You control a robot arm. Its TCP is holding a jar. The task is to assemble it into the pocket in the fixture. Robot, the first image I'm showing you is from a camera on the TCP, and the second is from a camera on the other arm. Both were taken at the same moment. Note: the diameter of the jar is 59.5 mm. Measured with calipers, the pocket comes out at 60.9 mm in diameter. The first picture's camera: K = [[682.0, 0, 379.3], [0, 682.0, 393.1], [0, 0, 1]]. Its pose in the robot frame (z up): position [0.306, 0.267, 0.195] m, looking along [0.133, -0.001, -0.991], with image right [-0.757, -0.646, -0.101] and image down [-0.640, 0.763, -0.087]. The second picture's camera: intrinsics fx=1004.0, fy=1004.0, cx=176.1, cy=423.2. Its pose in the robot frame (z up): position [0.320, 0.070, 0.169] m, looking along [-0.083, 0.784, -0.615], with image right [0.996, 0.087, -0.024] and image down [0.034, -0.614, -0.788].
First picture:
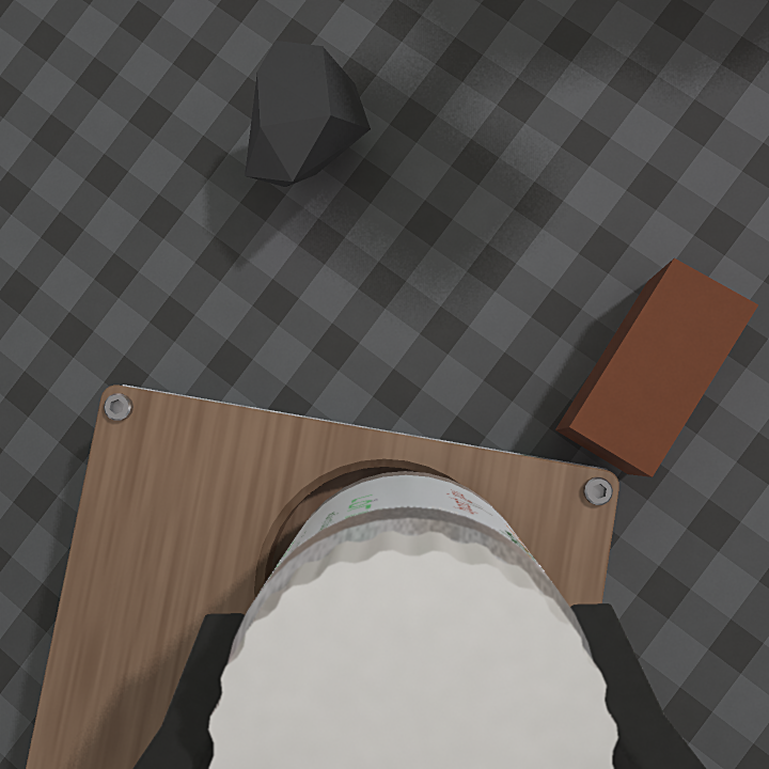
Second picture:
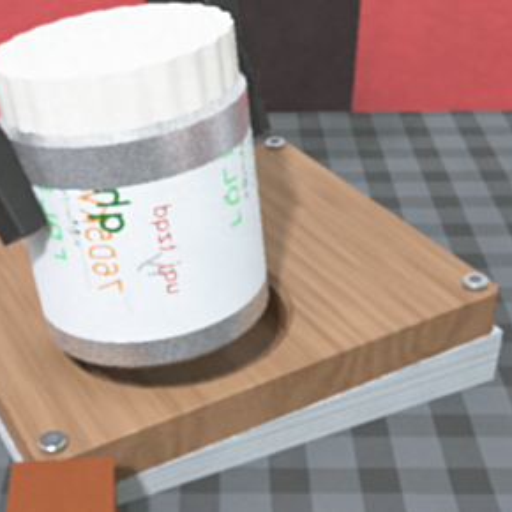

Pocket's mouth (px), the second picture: [174, 315]
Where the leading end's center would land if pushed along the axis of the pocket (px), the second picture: [159, 323]
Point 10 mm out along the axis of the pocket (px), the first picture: [384, 599]
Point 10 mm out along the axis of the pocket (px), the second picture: [171, 284]
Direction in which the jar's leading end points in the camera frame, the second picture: [0.15, 0.81, 0.57]
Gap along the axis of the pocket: 3.6 mm

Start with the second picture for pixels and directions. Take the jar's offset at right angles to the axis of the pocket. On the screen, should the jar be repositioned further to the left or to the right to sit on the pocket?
It should be repositioned further to the right.

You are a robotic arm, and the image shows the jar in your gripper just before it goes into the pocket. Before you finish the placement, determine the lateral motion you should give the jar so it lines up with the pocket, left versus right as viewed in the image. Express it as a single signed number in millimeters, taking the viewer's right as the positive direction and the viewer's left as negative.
+4.3 mm

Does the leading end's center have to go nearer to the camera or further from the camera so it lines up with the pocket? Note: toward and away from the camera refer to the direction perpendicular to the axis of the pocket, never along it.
Further

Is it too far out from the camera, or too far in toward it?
Too far in toward the camera, 3.0 mm.
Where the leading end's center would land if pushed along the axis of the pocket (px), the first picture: [405, 589]
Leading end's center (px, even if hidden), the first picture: [405, 592]
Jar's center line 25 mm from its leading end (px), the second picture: [143, 226]
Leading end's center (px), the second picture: [158, 312]
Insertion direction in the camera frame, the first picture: [0.02, 0.07, 1.00]

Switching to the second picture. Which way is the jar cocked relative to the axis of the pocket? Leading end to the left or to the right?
Right
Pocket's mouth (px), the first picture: [384, 590]
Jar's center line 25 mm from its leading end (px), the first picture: [407, 629]

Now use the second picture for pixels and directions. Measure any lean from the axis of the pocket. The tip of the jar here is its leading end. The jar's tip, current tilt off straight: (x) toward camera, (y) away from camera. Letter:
x
